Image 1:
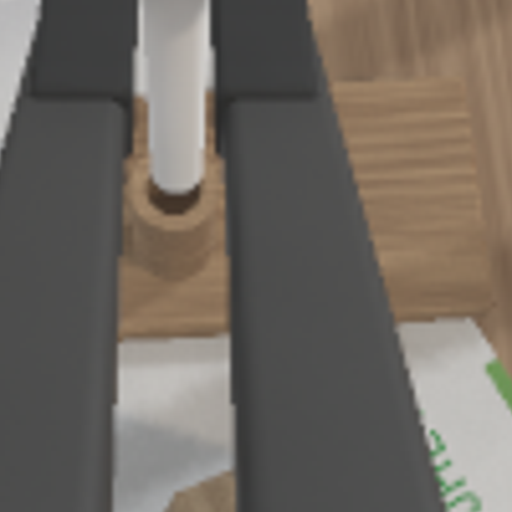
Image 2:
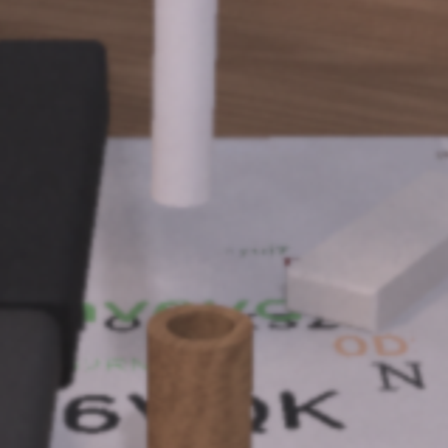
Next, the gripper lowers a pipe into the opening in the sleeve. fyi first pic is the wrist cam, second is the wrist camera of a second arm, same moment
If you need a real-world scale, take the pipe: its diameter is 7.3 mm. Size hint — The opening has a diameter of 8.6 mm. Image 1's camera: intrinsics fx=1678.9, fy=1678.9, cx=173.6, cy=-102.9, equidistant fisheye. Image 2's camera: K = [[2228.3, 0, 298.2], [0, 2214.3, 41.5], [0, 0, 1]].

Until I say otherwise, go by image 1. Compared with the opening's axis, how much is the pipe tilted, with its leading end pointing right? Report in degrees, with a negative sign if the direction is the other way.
+1
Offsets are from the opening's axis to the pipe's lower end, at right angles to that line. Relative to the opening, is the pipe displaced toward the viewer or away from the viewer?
Toward the viewer
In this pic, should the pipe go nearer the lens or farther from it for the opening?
Farther
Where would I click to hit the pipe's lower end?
(176, 168)
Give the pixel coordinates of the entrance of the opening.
(174, 188)
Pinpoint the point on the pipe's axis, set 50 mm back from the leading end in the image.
(174, 16)
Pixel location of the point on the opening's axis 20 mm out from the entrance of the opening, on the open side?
(174, 142)
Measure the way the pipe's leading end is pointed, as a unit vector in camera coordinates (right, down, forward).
[0.01, 0.49, 0.87]
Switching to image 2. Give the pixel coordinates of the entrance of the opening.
(200, 325)
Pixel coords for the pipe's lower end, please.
(181, 195)
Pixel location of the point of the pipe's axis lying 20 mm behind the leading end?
(185, 40)
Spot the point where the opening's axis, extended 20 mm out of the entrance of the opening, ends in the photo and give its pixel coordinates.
(202, 176)
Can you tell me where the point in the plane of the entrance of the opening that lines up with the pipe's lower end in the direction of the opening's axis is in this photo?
(179, 322)
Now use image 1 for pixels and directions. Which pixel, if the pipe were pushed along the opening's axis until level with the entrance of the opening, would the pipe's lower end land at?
(176, 205)
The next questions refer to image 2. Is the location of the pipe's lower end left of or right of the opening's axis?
Left
